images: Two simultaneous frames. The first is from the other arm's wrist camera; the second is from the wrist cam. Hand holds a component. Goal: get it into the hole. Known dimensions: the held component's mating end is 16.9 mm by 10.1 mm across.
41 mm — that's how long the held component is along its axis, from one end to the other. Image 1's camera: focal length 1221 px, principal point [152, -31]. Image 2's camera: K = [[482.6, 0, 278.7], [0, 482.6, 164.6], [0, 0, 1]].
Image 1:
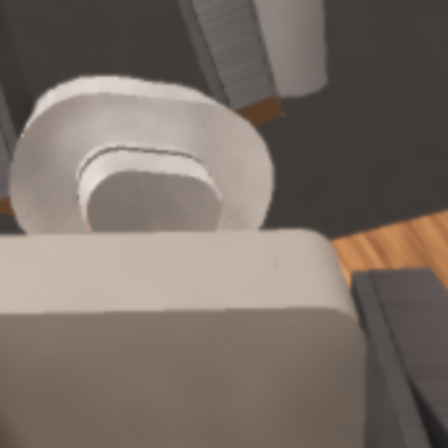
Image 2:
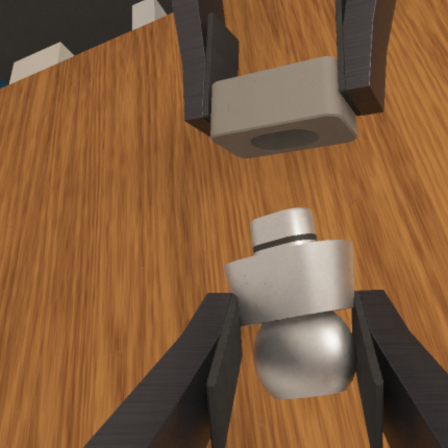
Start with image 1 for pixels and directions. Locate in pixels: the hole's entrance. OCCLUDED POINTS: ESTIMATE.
[154, 331]

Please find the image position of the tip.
[154, 211]

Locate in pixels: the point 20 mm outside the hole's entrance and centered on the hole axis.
[152, 243]

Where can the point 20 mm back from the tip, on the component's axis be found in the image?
[132, 157]

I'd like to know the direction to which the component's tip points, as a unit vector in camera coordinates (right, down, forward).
[0.14, 0.17, -0.98]

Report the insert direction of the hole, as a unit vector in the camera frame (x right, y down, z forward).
[0.01, 0.22, -0.98]

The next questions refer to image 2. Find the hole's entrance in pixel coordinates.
[284, 140]

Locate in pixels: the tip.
[280, 216]

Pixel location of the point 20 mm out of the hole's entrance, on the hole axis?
[286, 212]

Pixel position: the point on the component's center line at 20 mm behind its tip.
[293, 297]

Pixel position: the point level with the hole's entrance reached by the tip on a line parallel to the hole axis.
[278, 136]

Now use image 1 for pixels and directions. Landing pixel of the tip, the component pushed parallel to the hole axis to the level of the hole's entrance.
[155, 301]

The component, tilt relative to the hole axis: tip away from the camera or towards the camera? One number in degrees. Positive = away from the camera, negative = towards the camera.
-3

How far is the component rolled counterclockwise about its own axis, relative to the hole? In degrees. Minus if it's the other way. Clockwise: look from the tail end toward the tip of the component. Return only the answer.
10

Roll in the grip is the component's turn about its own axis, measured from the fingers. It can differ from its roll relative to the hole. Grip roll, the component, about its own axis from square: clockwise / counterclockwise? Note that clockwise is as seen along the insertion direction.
Counterclockwise

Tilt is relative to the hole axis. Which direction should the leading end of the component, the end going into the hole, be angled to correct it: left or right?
left

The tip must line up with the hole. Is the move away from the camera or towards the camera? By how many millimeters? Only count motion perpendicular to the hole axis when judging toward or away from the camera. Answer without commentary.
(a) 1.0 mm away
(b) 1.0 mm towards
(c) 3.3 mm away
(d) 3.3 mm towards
c

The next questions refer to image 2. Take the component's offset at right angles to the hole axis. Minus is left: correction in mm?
1.5 mm

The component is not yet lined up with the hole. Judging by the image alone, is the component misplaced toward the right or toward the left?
Toward the left
